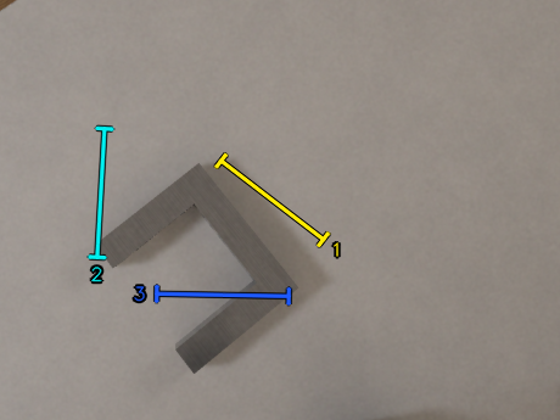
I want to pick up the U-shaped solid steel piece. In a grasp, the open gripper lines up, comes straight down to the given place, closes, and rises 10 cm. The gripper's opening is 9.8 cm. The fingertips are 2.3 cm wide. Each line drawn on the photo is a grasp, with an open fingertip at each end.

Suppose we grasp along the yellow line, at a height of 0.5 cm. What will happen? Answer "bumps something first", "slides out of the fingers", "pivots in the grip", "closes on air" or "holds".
closes on air
